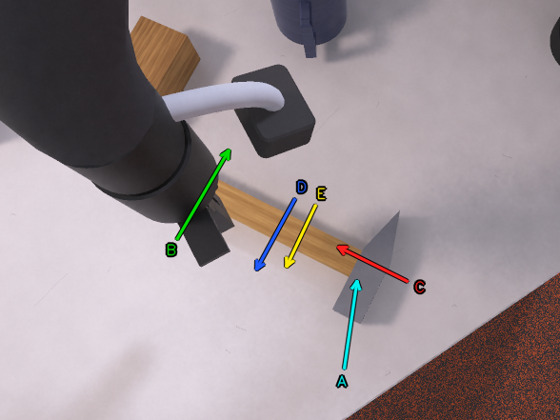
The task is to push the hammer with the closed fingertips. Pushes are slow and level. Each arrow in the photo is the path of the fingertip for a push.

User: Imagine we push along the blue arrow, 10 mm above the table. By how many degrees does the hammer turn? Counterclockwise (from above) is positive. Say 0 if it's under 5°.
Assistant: 40
